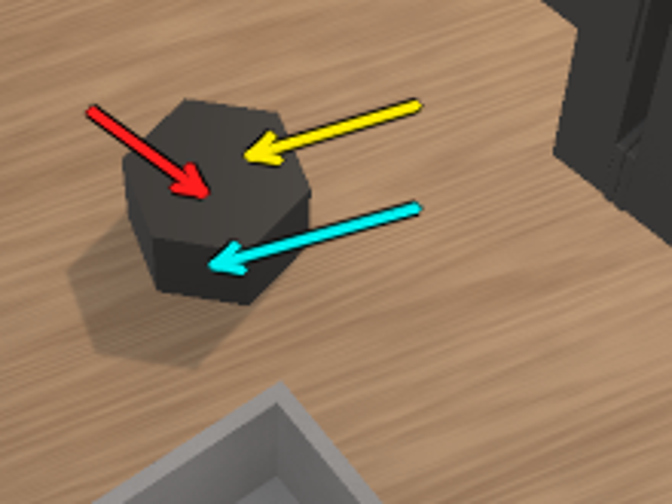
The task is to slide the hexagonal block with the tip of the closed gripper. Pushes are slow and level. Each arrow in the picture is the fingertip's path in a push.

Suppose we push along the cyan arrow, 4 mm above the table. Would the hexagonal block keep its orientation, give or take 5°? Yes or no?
No
